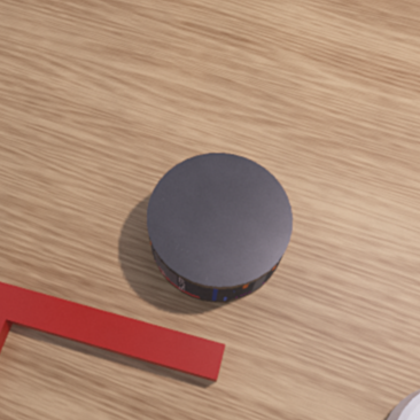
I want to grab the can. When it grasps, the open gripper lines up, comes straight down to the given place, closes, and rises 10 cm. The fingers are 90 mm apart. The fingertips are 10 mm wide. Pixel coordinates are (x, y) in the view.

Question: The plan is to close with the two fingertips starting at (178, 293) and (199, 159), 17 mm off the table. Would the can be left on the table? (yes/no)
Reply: no
